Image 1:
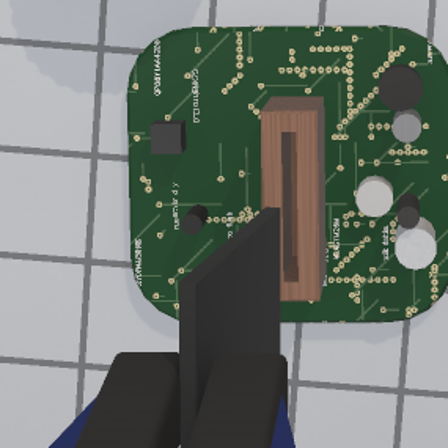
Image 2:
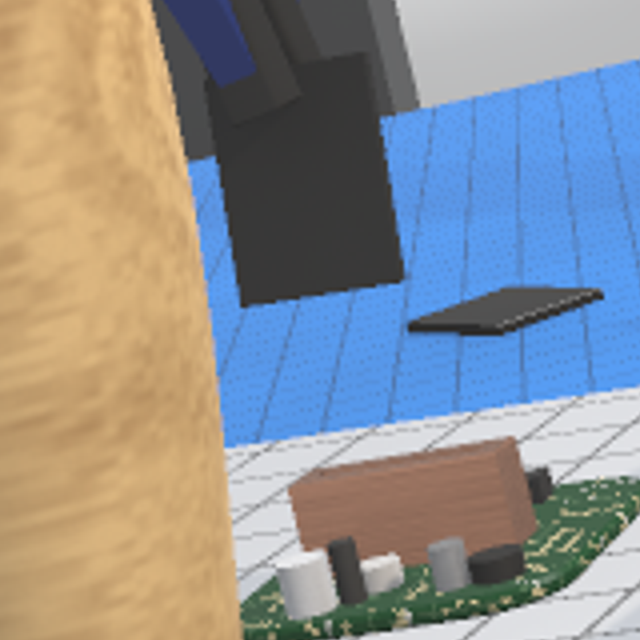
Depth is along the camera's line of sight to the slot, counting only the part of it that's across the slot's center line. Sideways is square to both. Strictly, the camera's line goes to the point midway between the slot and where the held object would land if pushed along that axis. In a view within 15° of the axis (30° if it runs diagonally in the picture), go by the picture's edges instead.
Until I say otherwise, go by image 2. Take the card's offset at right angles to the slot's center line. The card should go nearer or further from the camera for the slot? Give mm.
Nearer, 2 mm.
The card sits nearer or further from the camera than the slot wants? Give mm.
Further, 2 mm.
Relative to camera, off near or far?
Far
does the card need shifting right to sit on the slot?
yes
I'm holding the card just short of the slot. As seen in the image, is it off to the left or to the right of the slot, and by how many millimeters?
To the left, 5 mm
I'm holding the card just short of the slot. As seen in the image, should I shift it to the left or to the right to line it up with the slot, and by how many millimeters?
To the right, 5 mm
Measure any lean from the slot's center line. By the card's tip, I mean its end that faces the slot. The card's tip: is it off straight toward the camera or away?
Toward, by 8°.
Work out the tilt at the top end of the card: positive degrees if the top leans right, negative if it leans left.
+5°
